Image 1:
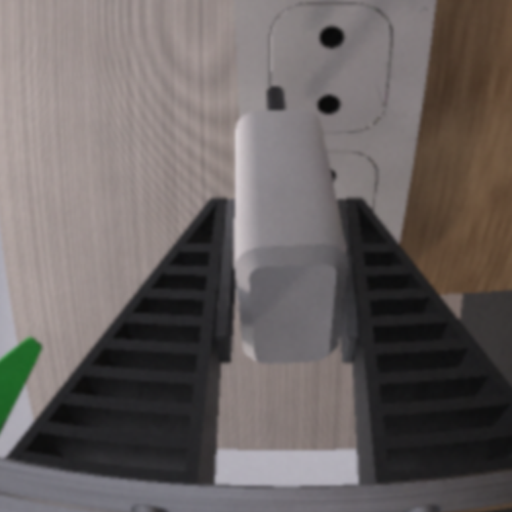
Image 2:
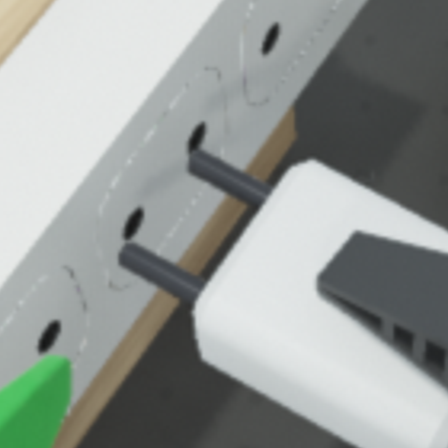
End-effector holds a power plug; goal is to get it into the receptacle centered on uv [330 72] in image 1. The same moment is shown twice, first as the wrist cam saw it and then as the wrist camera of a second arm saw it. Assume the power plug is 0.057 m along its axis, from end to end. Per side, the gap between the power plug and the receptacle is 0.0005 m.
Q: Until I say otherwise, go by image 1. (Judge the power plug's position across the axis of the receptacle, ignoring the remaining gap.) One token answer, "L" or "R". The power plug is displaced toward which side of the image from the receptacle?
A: L
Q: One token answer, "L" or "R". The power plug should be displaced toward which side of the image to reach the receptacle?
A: R
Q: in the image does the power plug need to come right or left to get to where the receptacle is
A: right
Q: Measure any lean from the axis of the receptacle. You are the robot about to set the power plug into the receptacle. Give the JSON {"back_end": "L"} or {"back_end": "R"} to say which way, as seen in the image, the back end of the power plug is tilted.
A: {"back_end": "R"}
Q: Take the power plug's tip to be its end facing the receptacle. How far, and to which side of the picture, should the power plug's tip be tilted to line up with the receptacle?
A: 4° to the right
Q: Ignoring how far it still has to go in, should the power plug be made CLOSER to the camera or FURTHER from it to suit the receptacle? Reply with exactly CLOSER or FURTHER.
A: CLOSER
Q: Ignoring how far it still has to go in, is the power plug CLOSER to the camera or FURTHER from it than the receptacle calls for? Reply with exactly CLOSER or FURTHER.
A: FURTHER
